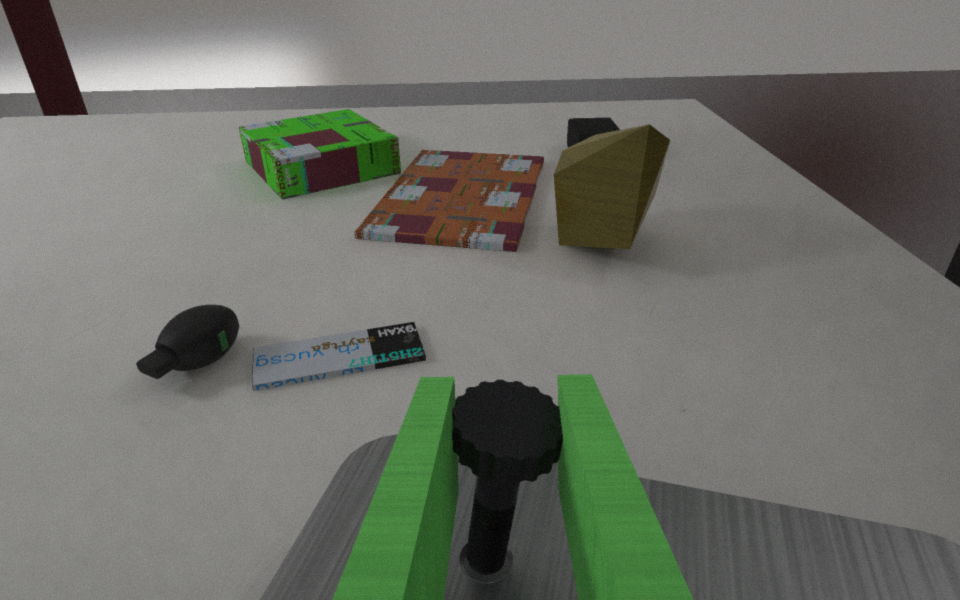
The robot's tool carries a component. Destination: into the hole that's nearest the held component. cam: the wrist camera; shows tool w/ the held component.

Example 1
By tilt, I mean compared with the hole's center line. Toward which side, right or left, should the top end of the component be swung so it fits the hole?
left
